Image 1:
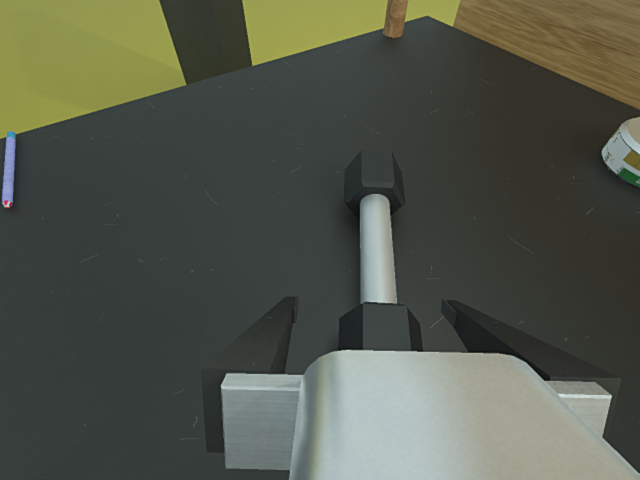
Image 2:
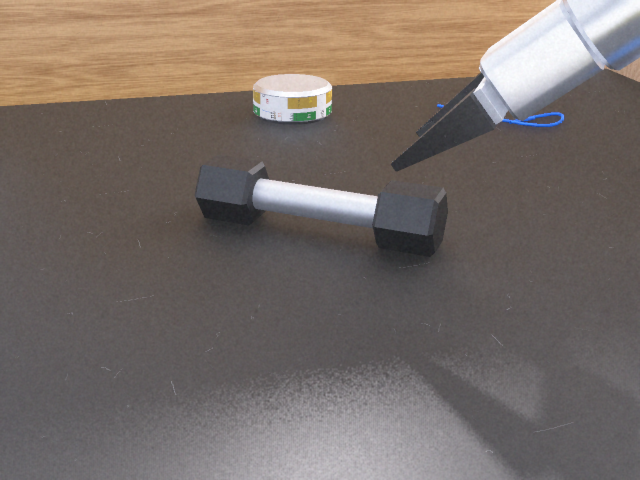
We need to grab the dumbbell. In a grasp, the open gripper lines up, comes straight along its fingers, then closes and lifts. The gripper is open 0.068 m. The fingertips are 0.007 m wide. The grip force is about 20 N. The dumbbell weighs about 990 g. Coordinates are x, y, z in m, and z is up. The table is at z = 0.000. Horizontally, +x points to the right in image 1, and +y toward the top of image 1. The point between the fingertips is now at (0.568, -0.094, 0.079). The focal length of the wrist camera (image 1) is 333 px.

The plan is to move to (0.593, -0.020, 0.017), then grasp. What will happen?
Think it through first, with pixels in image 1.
Open fingertips: (338, 251) and (428, 252)
Their height above the table: 0.017 m
Way in: clear.
The fingers overlap it by 0.031 m from their tips.
Width at the pads: 0.023 m
Once gripped, the pads press on it head-on.
Weight: about 990 g
Center of mass: (376, 253)
The pads can hold that.
Answer: It's held firmly, and lifts cleanly.

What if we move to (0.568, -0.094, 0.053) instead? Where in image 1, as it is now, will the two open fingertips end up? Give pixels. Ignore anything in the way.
(300, 324) and (427, 326)

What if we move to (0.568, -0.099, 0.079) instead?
(298, 310) and (443, 313)

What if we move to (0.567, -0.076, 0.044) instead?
(300, 301) and (415, 303)

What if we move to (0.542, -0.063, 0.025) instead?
(265, 297) and (368, 299)

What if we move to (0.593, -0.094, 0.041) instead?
(345, 332) and (465, 335)

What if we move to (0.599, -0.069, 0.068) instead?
(356, 269) and (480, 271)
